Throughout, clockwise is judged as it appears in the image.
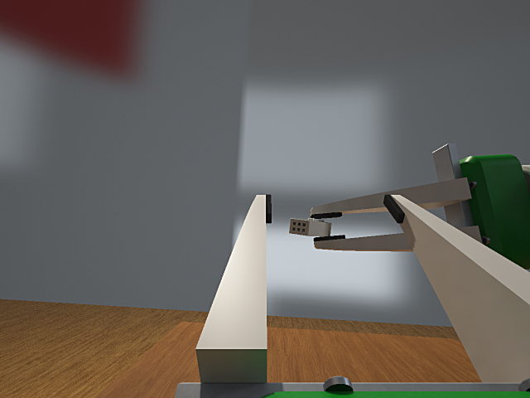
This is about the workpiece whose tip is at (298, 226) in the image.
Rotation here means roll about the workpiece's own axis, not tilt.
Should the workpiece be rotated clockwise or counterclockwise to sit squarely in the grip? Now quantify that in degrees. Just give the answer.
15° counterclockwise
